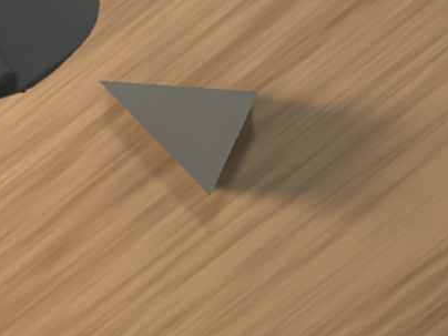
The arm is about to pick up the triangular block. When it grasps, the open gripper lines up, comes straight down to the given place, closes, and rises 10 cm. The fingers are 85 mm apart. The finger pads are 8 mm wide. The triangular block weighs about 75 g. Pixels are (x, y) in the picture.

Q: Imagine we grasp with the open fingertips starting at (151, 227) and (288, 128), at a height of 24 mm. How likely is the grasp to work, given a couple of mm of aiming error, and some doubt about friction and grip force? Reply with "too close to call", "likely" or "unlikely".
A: too close to call
